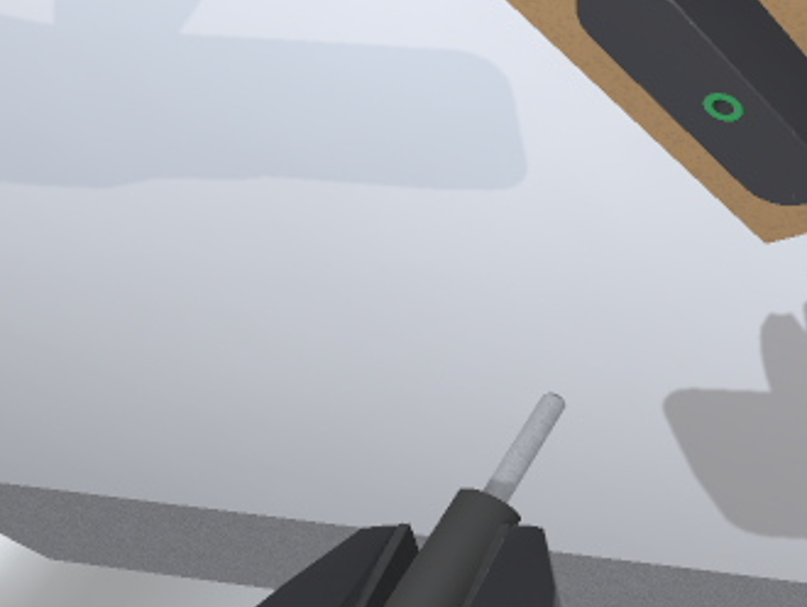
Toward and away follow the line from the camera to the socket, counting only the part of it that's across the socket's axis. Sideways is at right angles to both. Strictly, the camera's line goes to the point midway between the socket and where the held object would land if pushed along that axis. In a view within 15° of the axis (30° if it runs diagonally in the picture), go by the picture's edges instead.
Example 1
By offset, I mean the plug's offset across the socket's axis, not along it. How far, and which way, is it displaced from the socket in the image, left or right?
9 mm left

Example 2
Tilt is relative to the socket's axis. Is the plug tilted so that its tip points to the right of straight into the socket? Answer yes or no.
yes

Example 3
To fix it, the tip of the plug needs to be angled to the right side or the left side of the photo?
It needs to be angled to the left side.

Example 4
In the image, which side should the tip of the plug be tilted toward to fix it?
Left
